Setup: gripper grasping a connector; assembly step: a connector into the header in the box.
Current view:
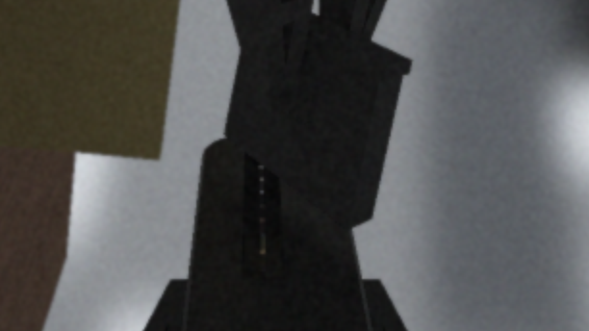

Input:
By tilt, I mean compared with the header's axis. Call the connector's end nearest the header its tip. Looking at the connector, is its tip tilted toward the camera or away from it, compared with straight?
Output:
toward

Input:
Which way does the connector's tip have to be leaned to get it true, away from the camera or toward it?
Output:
Away

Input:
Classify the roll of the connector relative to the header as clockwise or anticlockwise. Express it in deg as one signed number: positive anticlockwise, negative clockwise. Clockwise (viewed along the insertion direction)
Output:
41

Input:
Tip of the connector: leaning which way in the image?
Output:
Left

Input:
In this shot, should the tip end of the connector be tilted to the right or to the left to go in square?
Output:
It should be tilted to the right.

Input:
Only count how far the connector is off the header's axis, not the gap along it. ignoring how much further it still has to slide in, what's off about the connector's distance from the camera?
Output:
it's too close

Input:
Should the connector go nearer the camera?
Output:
No

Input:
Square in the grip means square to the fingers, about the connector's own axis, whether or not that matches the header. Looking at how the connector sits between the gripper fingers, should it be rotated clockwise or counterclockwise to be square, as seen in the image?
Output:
Clockwise

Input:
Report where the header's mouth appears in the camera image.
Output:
(262, 204)

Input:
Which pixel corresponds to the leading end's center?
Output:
(291, 175)

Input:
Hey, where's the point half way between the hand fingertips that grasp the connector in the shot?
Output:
(307, 87)

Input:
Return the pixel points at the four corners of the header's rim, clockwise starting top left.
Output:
(244, 147), (277, 147), (285, 278), (241, 280)

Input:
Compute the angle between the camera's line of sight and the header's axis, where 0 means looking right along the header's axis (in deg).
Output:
49

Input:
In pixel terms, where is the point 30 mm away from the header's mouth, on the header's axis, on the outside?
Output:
(260, 27)

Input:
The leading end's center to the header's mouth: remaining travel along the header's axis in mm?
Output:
5.8 mm

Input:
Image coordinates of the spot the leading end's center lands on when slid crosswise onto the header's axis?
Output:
(261, 172)

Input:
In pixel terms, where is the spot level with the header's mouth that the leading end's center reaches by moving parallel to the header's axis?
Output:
(291, 208)

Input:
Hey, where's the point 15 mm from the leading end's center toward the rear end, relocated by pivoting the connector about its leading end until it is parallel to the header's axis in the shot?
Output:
(291, 87)
